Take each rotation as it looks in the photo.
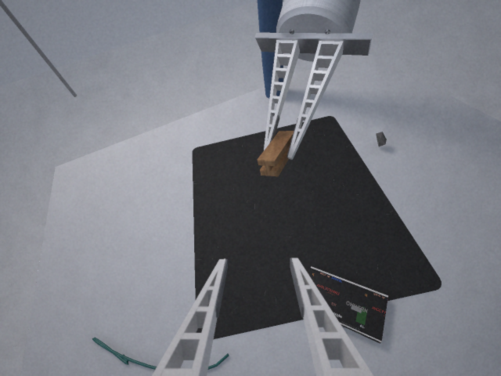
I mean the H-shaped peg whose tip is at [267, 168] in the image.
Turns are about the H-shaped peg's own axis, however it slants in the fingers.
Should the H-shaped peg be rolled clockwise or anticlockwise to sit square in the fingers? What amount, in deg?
clockwise, 11°

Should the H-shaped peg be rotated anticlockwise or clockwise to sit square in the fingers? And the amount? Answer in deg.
clockwise, 11°
